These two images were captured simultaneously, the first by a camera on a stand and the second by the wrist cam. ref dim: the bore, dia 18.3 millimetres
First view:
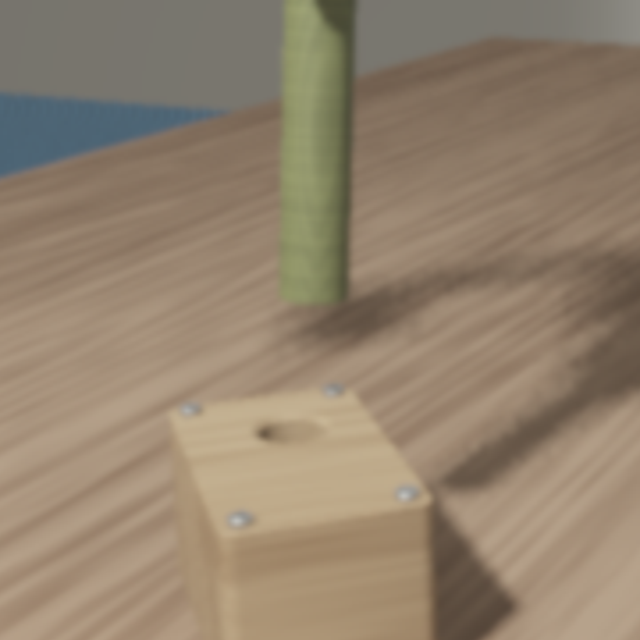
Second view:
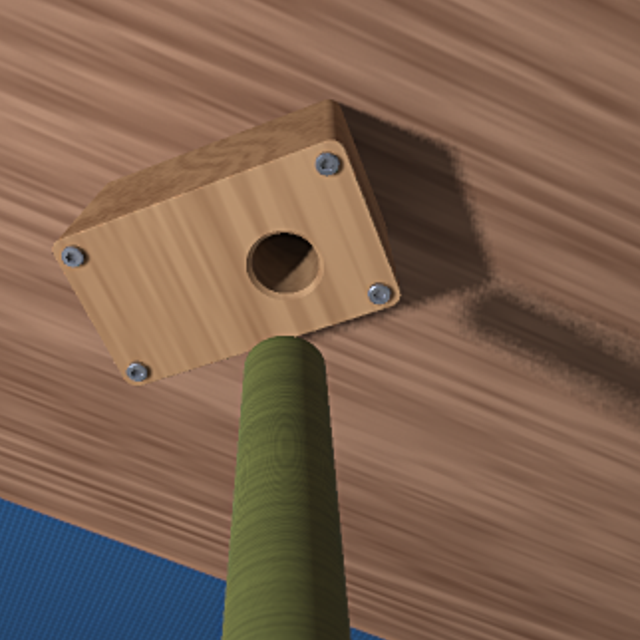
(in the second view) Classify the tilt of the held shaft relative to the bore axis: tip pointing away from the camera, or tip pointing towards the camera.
Towards
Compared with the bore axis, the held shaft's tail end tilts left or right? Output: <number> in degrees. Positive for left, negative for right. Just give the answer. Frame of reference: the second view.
-3
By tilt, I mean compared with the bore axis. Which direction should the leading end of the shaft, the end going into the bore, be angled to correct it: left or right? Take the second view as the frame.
right
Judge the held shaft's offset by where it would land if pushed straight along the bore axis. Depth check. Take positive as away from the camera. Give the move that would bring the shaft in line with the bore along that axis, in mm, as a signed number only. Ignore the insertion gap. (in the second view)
-6.8
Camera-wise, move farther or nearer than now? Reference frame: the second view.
Nearer
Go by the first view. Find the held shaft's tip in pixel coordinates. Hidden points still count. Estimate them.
(314,295)
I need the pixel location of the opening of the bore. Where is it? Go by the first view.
(291,428)
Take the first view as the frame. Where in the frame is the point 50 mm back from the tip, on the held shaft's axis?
(318,103)
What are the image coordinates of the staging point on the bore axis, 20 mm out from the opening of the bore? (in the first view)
(288,355)
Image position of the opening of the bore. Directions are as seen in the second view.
(285,266)
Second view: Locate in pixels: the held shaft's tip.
(284,369)
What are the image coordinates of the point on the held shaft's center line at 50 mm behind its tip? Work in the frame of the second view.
(286,588)
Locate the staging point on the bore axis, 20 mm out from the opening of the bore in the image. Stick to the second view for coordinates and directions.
(280,304)
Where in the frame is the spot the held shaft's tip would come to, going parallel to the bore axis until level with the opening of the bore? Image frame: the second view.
(291,289)
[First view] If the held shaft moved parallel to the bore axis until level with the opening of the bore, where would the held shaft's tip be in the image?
(319,425)
